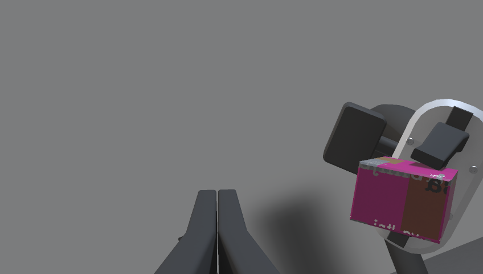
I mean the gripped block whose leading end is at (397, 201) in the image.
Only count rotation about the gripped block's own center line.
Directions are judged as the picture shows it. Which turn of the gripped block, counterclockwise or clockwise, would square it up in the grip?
clockwise
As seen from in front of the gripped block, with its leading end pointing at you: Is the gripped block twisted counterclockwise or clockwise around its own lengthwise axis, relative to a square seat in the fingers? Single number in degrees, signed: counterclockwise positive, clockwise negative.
15
